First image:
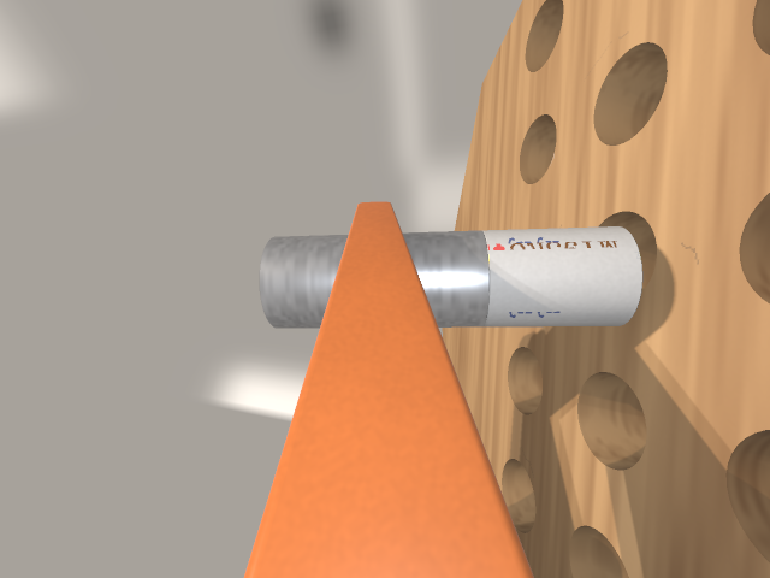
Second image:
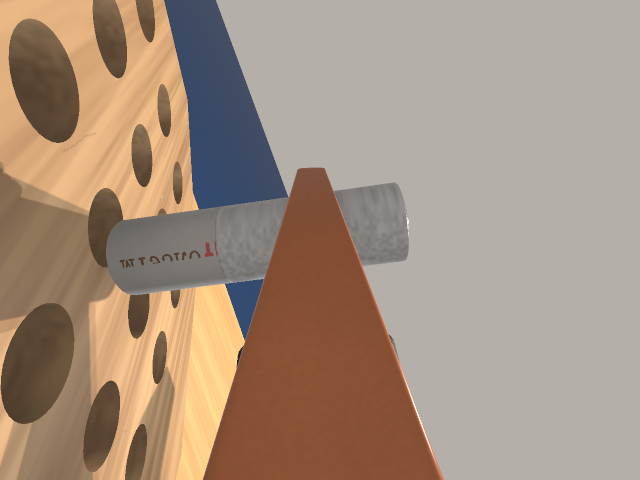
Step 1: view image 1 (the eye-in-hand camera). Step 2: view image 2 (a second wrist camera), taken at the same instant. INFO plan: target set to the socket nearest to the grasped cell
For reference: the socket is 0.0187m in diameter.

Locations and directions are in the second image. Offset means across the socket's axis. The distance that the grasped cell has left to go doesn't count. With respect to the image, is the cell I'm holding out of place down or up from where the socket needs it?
down
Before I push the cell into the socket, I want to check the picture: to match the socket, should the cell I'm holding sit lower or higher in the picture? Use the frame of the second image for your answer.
higher
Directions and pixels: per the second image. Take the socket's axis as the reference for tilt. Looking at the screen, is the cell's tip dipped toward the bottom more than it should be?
Yes
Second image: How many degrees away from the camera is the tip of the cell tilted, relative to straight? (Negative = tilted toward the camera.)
14°
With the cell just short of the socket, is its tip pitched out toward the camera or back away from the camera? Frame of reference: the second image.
Back away from the camera
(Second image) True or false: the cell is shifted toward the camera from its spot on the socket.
False
